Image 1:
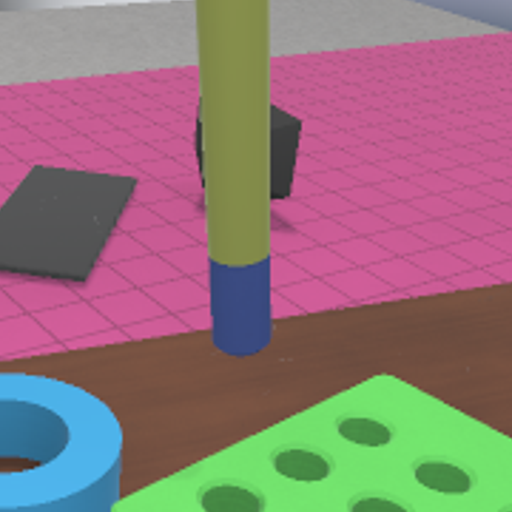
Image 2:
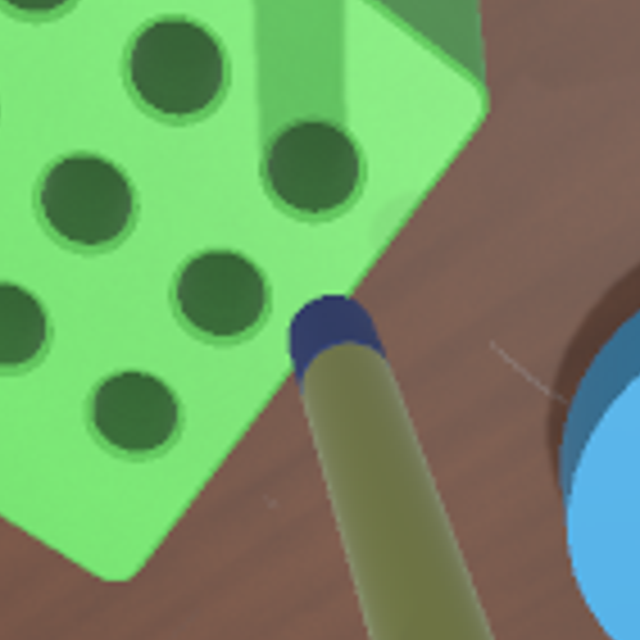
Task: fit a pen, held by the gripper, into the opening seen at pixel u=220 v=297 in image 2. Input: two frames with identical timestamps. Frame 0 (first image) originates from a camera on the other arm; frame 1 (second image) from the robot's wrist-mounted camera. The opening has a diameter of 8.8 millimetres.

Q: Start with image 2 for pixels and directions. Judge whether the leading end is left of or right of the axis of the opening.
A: right
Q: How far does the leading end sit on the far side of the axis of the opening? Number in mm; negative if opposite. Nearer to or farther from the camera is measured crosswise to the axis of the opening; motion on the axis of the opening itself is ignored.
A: -6.8
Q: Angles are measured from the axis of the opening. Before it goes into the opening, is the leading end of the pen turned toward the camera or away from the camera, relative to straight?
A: away
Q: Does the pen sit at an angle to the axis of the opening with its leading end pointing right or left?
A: left
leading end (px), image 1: (241, 344)
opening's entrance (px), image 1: (302, 461)
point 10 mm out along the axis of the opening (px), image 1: (312, 407)
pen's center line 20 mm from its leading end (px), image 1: (238, 208)
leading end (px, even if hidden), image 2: (330, 335)
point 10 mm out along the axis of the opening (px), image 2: (215, 339)
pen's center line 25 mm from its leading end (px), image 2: (363, 434)
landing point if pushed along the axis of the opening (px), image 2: (334, 243)
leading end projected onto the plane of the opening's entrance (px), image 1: (225, 469)
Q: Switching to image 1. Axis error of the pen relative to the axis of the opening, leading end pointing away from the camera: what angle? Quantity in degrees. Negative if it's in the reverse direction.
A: 5
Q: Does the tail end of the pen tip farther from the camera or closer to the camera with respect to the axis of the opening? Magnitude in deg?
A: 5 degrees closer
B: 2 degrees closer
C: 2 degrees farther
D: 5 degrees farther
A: A
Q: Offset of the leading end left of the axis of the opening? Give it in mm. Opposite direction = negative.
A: 11.5
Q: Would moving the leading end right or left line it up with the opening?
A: right
